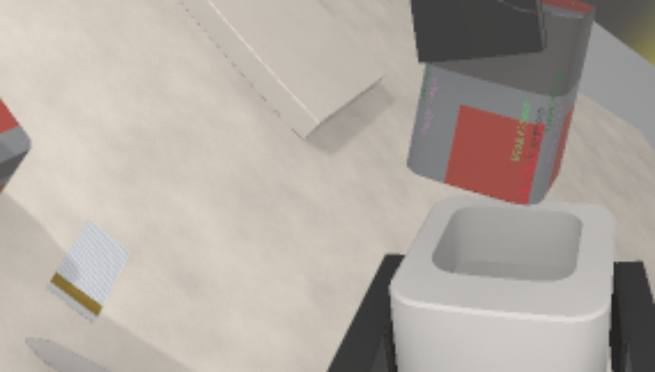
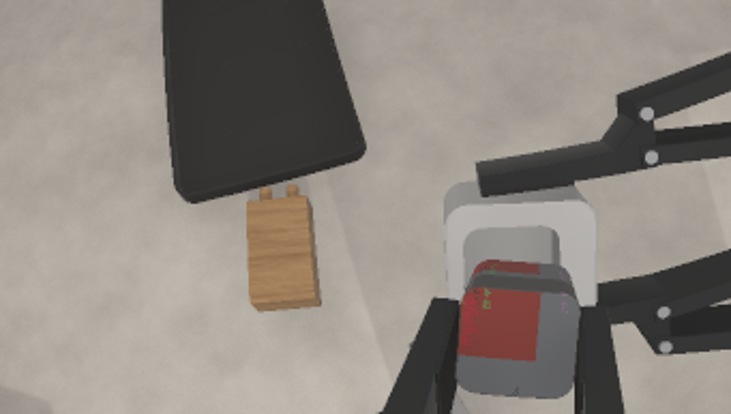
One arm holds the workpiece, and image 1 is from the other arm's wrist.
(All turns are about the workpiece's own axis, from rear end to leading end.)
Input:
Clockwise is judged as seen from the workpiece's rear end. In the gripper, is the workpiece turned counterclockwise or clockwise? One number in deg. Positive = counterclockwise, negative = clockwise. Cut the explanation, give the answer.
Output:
-2
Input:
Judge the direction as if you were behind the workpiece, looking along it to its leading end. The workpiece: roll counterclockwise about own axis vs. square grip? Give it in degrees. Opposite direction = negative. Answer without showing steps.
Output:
-2
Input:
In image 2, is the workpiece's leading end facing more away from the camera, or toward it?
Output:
away
